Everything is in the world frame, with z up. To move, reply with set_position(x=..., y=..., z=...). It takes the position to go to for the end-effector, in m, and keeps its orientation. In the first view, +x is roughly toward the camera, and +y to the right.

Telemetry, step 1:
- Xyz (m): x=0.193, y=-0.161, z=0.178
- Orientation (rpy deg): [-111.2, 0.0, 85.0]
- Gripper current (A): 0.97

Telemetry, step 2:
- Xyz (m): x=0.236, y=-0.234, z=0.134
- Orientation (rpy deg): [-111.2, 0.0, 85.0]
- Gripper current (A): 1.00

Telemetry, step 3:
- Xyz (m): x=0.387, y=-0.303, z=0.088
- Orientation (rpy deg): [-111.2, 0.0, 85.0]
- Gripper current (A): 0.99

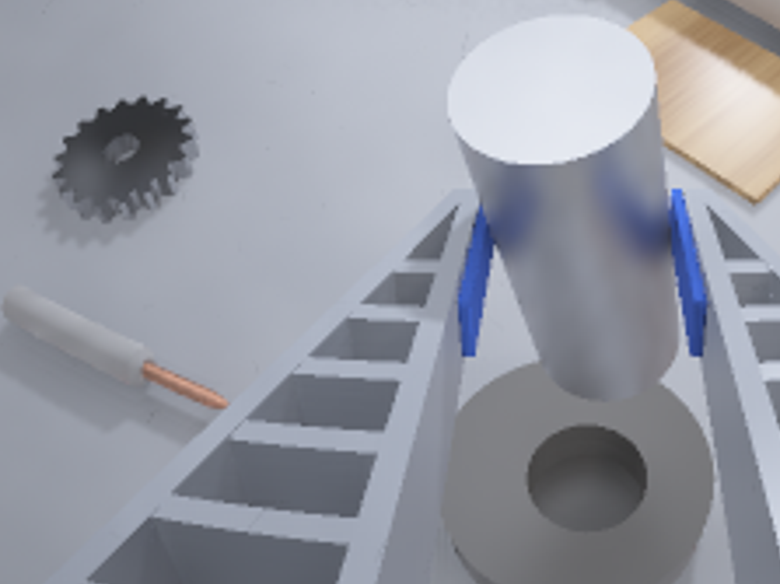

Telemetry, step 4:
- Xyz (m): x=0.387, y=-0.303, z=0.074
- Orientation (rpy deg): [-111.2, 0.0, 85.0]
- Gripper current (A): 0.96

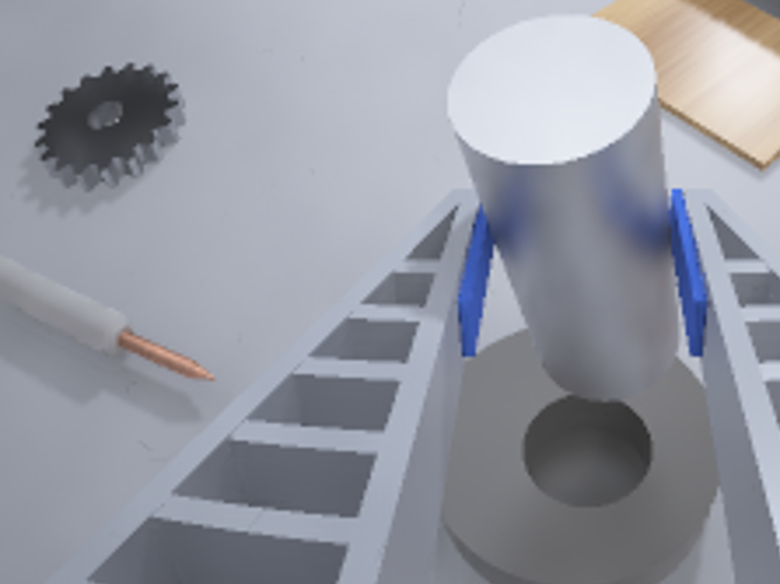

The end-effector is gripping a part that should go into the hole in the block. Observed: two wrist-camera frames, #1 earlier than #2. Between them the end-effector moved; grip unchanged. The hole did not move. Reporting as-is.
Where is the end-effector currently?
x=0.387, y=-0.303, z=0.074

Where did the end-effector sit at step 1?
x=0.193, y=-0.161, z=0.178

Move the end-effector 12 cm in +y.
set_position(x=0.387, y=-0.183, z=0.074)

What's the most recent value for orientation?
[-111.2, 0.0, 85.0]
